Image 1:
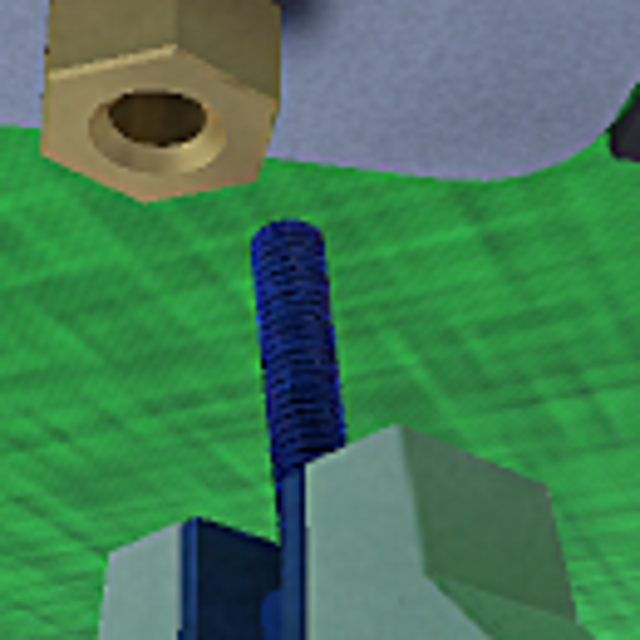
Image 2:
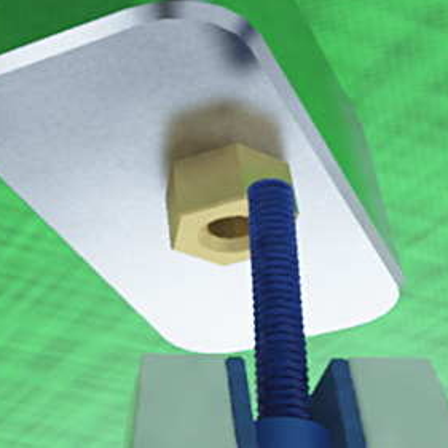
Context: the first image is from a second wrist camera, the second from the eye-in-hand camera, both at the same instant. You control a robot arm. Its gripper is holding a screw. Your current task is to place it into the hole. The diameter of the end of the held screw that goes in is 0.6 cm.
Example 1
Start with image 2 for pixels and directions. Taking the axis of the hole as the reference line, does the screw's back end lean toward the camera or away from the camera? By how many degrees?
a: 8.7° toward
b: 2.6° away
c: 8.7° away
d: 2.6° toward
d
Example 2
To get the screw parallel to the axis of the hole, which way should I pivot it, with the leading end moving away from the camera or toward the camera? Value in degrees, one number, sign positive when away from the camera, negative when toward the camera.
-2.6
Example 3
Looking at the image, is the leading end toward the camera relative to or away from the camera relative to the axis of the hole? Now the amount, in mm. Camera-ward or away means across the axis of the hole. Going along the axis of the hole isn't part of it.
13 mm toward
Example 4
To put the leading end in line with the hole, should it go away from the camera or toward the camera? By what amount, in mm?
13 mm away
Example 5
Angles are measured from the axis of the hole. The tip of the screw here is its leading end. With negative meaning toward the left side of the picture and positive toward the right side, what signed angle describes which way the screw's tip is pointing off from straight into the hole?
+5.9°
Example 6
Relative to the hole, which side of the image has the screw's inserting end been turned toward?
Right
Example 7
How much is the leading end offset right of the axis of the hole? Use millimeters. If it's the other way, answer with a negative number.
6
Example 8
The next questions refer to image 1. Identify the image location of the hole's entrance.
[157, 134]
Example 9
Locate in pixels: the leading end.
[286, 240]
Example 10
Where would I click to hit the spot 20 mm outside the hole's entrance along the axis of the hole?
[150, 380]
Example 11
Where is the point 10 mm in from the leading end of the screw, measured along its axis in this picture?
[298, 348]
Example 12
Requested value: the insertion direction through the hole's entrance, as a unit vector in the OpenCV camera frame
[-0.01, -0.94, 0.34]
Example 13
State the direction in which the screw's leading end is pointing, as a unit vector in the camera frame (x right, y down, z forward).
[-0.10, -0.91, 0.40]
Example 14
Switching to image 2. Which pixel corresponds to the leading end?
[270, 190]
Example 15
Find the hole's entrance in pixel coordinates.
[233, 234]
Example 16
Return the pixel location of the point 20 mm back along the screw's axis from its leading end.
[279, 336]
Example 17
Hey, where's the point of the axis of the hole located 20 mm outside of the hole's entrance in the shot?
[255, 374]
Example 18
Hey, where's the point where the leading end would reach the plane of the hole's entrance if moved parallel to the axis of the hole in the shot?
[267, 177]
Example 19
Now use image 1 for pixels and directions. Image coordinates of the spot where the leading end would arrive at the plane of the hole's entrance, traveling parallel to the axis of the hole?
[286, 218]
